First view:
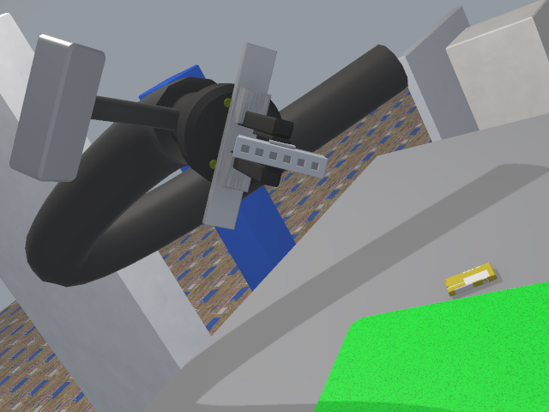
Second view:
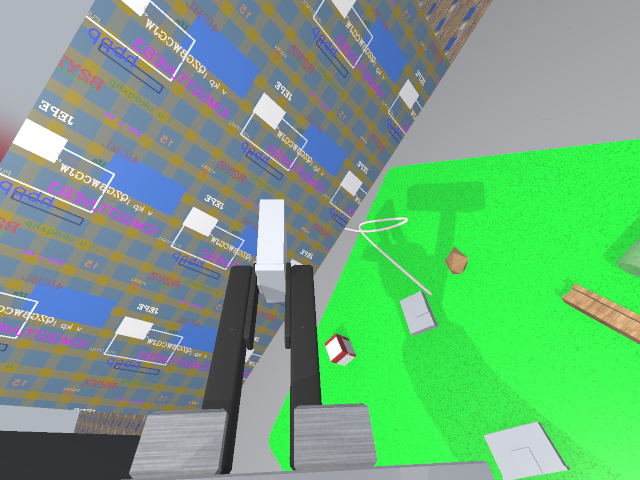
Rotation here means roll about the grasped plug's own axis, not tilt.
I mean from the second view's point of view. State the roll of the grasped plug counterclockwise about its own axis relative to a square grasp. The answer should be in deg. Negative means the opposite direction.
0

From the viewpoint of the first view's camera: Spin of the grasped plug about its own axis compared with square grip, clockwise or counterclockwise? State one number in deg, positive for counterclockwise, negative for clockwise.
0
